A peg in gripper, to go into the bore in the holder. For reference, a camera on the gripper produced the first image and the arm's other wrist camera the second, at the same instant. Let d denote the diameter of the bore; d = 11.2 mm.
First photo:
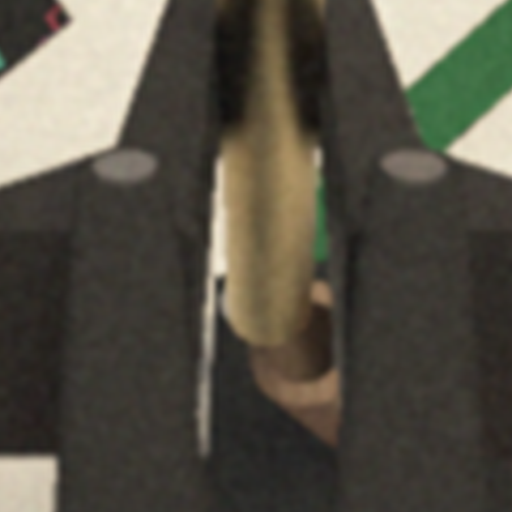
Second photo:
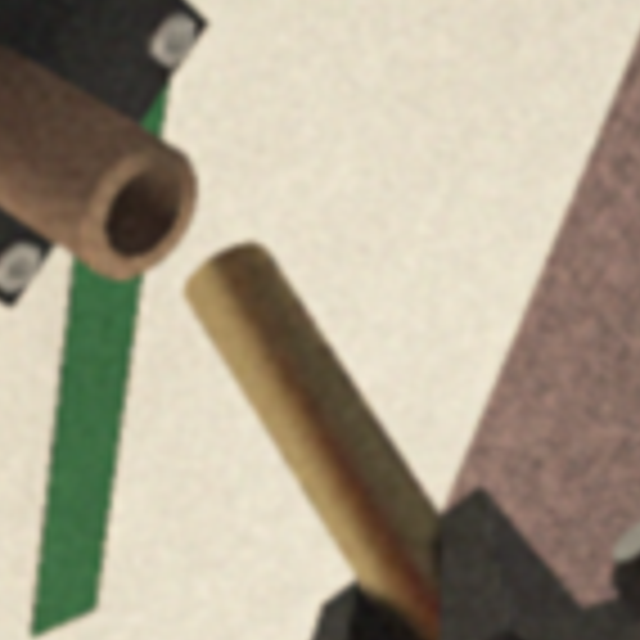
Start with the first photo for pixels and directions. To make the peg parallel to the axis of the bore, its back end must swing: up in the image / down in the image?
down
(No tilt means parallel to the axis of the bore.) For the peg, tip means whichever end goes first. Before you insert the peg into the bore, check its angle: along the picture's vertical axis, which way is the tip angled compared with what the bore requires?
Down
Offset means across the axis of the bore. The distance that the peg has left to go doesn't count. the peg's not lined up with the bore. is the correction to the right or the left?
to the left
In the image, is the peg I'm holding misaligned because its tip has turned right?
No
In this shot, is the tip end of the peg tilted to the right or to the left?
It's tilted to the left.
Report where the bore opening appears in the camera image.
(305, 342)
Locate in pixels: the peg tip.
(269, 305)
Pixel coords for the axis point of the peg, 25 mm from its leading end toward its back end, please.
(269, 200)
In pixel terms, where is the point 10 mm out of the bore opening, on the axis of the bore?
(277, 316)
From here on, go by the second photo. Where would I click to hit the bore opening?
(144, 213)
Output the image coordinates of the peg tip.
(227, 275)
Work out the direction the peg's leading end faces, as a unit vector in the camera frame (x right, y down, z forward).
[-0.52, -0.77, 0.36]
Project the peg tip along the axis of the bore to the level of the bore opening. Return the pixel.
(137, 218)
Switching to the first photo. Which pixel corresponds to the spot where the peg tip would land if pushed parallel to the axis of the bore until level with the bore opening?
(311, 344)
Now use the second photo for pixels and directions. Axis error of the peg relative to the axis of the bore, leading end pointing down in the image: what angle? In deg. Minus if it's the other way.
-22.1
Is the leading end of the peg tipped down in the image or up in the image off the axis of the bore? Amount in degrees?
22.1 deg up
